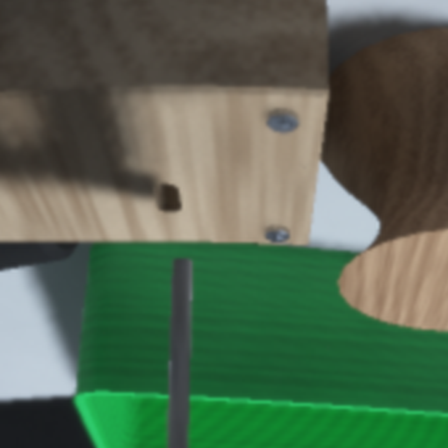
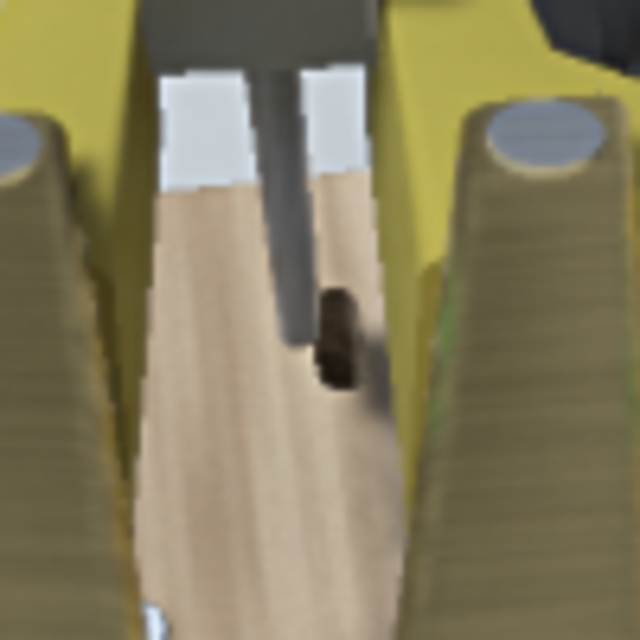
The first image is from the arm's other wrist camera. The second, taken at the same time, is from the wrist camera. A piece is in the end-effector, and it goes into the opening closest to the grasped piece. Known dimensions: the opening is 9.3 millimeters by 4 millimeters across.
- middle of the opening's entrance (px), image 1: (167, 198)
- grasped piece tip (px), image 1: (182, 269)
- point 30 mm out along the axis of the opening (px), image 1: (152, 383)
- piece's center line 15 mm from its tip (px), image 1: (179, 366)
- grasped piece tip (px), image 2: (298, 299)
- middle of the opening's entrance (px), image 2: (338, 339)
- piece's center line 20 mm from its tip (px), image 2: (285, 179)
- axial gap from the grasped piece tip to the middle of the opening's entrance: 12.8 mm
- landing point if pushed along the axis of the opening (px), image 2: (298, 360)
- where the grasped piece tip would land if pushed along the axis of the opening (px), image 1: (187, 194)

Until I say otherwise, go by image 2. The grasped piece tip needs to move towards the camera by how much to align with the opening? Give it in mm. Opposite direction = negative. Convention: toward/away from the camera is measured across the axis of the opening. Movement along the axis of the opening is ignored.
-1.9

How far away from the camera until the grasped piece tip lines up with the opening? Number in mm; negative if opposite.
1.9

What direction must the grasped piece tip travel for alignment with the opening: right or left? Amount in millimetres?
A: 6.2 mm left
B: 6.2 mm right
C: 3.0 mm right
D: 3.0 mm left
C

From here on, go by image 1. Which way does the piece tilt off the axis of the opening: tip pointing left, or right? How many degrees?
2° left

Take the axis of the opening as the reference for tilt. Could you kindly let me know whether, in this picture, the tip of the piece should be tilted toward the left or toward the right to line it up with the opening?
The tip should be tilted toward the right.

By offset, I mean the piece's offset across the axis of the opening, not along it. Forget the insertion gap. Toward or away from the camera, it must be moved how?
Away from the camera

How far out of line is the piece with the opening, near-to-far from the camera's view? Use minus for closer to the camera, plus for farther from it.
-1.8 mm
